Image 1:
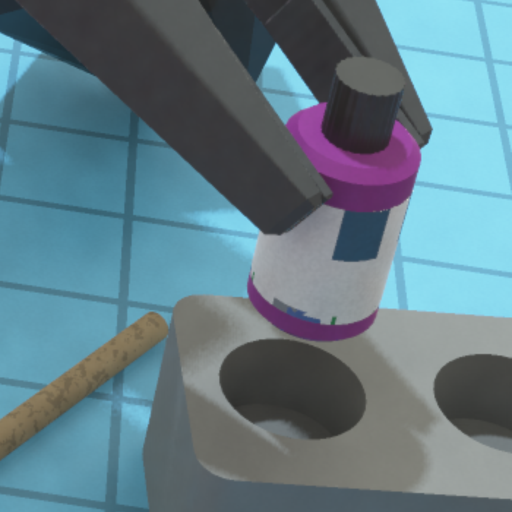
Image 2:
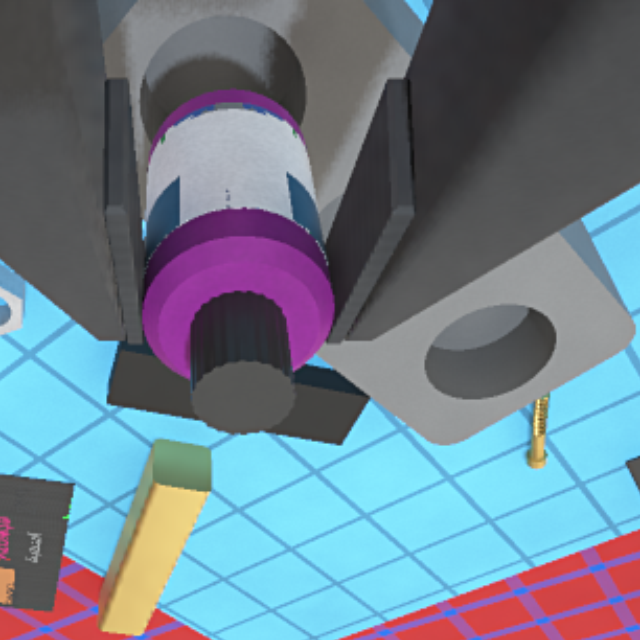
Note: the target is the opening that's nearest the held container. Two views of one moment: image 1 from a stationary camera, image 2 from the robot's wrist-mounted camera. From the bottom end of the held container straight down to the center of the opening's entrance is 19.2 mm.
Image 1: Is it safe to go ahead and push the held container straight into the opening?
Yes. It's lined up and straight, so guide it straight in.

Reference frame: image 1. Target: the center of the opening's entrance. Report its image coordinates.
(292, 387)

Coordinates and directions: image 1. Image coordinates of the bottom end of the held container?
(309, 305)

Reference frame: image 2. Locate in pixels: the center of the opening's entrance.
(222, 105)

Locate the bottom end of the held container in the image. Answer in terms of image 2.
(227, 162)

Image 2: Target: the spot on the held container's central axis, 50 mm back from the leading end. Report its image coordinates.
(243, 398)

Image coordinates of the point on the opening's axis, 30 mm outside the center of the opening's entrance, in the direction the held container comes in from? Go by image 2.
(229, 208)

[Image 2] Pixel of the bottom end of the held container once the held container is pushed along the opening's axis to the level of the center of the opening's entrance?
(222, 99)

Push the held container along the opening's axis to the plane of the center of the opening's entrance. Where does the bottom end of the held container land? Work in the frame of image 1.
(288, 384)
